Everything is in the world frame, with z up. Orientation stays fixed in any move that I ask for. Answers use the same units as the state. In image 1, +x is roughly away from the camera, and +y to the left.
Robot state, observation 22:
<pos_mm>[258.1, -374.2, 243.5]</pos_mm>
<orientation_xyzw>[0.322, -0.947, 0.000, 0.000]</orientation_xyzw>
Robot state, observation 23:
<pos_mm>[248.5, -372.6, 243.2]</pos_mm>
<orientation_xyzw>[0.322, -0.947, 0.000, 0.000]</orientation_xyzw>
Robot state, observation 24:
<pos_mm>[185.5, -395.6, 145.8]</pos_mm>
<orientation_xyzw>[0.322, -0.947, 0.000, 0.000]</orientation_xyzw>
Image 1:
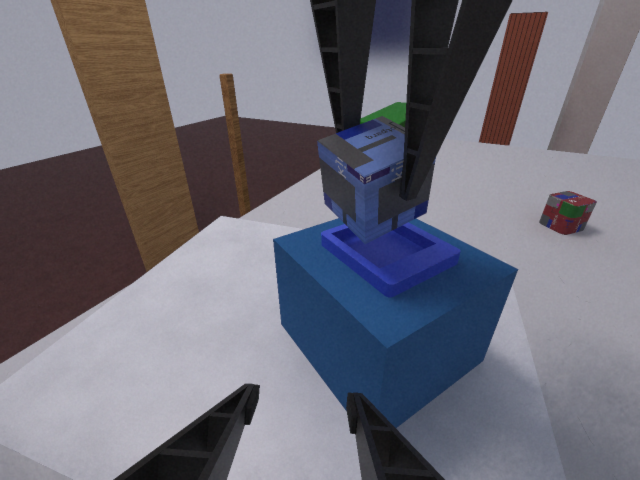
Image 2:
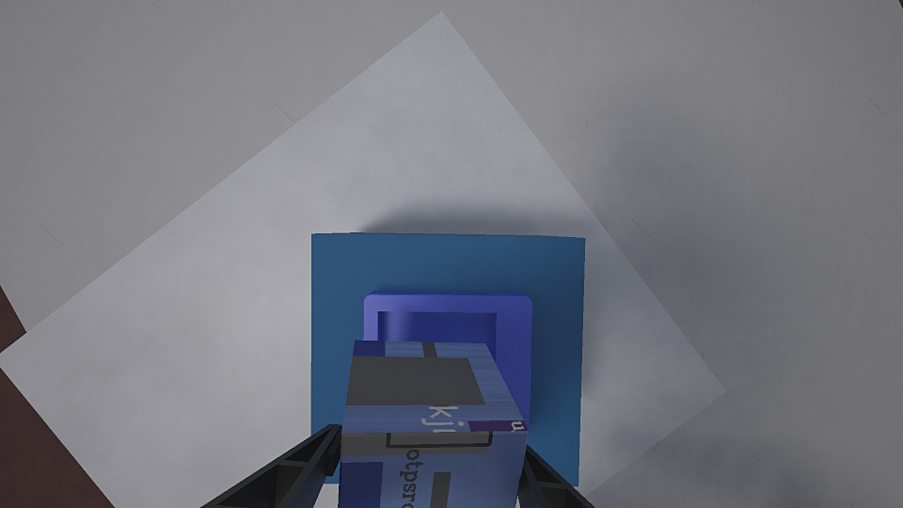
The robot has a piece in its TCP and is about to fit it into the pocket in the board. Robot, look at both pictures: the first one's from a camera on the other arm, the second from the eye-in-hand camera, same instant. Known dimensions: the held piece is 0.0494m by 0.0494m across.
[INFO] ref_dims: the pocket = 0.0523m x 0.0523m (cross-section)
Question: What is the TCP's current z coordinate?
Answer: 145.8 mm
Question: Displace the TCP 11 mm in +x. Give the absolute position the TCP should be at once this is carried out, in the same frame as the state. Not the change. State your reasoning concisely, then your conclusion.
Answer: Now at [185.5, -395.6, 145.8]
Move by [11.0, 0.0, 0.0]
x: 185.5 + 11.0 = 196.5
y: -395.6 + 0.0 = -395.6
z: 145.8 + 0.0 = 145.8
So: [196.5, -395.6, 145.8]
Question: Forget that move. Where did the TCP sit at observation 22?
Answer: [258.1, -374.2, 243.5]
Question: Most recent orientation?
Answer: [0.322, -0.947, 0.000, 0.000]
